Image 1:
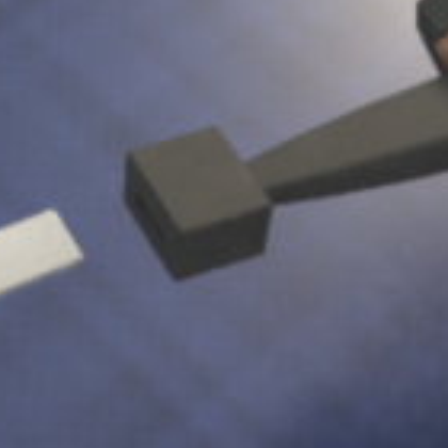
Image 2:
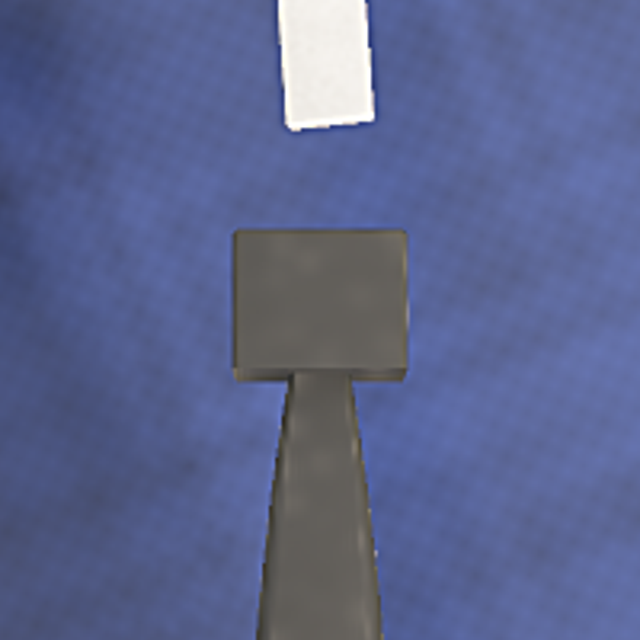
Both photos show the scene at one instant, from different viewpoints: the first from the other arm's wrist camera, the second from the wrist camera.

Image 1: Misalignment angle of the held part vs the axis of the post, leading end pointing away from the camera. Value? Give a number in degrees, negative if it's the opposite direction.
+0.5
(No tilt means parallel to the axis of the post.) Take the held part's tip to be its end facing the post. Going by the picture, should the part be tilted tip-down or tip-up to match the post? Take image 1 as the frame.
tip-down
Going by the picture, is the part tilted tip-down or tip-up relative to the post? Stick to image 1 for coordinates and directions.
tip-up
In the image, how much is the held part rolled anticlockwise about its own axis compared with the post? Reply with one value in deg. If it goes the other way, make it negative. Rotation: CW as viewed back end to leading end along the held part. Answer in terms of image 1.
-8.6
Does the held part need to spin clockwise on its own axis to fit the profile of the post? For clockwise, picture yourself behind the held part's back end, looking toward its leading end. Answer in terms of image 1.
no
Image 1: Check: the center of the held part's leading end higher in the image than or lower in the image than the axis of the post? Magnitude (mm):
lower, 1.3 mm
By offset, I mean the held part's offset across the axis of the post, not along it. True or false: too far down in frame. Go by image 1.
True
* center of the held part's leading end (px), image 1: (149, 217)
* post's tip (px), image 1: (68, 235)
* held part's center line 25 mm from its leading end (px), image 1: (390, 141)
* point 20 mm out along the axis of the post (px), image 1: (260, 156)
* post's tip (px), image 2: (330, 124)
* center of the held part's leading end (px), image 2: (319, 239)
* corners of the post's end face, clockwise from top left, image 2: (286, 126), (372, 116), (374, 121), (288, 131)
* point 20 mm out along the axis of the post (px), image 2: (351, 421)
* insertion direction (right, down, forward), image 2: [-0.07, -0.99, 0.08]
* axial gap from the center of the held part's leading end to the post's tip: 7.6 mm
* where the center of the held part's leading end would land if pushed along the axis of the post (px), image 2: (311, 128)
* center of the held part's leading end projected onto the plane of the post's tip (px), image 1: (74, 248)
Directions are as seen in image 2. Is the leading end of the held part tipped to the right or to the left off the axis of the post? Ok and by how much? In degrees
right, 4.0°
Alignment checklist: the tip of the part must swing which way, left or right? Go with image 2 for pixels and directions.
left
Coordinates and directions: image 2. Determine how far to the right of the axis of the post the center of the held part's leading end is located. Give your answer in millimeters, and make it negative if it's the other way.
-1.2
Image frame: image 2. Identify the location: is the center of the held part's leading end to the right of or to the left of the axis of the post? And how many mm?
left, 1.2 mm
